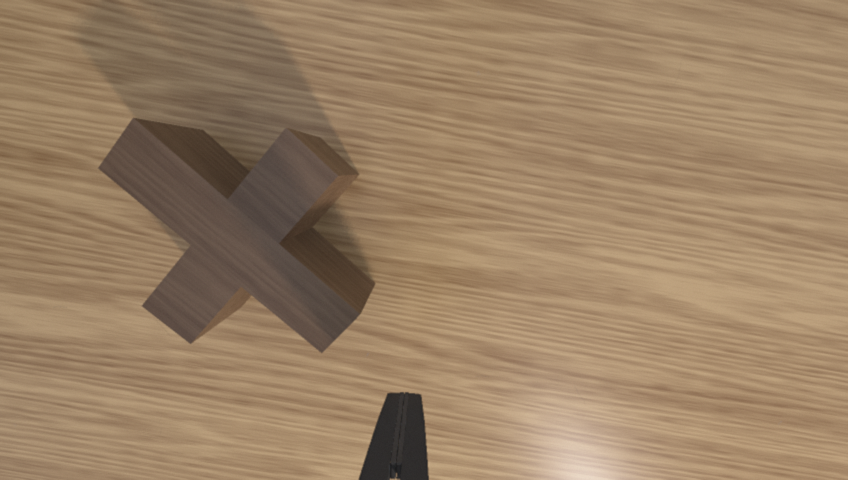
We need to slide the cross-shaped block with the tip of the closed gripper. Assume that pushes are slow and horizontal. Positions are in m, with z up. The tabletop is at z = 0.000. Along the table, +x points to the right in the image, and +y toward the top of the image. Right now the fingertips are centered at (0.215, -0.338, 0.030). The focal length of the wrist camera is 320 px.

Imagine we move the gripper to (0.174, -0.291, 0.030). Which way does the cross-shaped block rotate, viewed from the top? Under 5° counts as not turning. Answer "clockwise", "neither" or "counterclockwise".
neither

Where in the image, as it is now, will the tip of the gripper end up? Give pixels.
(299, 293)
